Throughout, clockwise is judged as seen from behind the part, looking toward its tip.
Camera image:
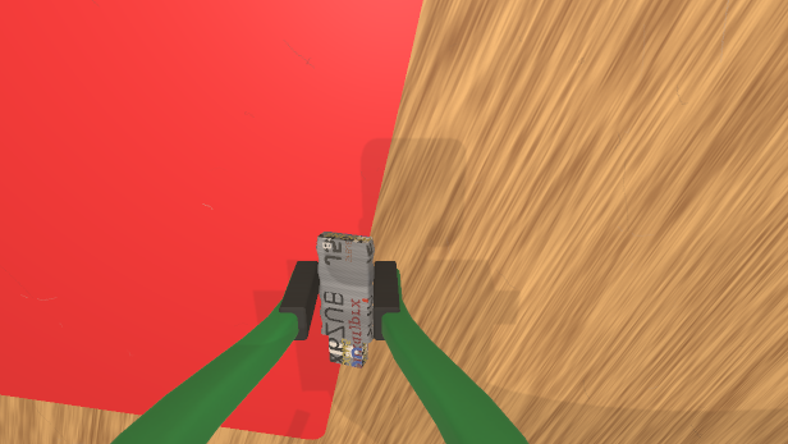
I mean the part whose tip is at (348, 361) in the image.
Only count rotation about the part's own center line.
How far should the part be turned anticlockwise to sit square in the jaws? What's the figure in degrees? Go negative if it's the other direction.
20
